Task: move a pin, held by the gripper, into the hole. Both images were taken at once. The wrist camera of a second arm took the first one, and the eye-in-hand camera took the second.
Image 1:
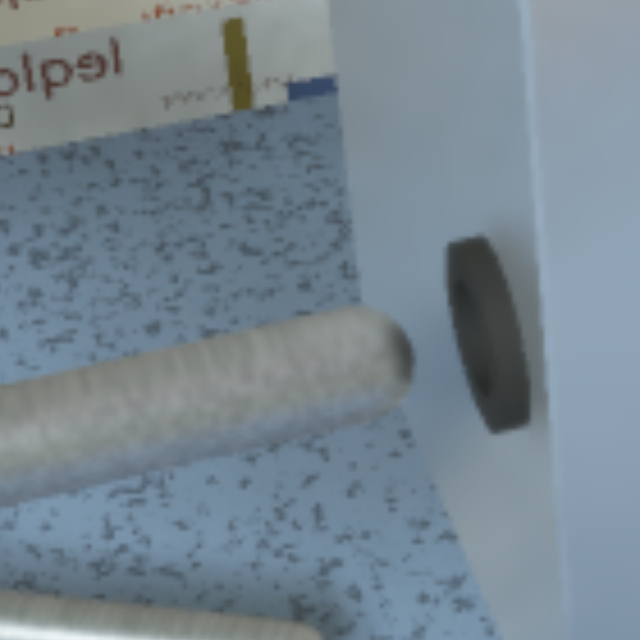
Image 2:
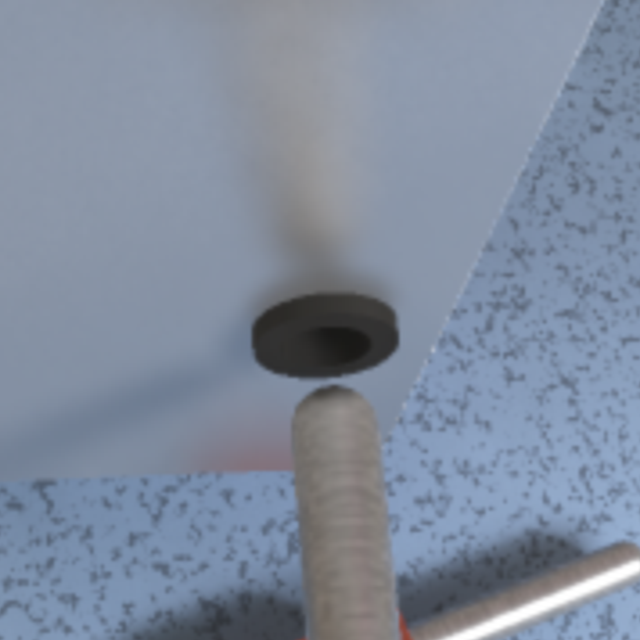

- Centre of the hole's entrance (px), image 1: (472, 338)
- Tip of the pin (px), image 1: (411, 351)
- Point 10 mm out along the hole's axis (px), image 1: (337, 370)
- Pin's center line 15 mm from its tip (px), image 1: (206, 399)
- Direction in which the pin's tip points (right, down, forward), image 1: [0.96, -0.21, 0.19]
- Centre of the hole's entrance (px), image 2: (326, 347)
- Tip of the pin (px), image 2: (331, 390)
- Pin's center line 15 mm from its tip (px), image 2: (345, 541)
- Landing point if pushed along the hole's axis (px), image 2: (326, 347)
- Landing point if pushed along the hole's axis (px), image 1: (472, 337)

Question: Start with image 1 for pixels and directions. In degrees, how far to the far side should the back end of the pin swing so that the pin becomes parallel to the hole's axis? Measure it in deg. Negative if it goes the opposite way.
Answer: 0

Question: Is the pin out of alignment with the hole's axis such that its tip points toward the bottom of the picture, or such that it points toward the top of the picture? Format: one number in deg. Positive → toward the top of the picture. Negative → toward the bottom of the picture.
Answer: 0
